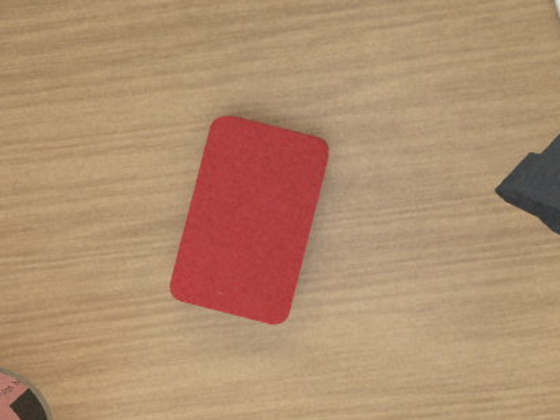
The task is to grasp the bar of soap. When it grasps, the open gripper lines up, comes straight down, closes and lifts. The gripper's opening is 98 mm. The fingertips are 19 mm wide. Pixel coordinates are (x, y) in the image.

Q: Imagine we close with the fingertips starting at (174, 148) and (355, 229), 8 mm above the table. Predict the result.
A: It's held firmly, and lifts cleanly.
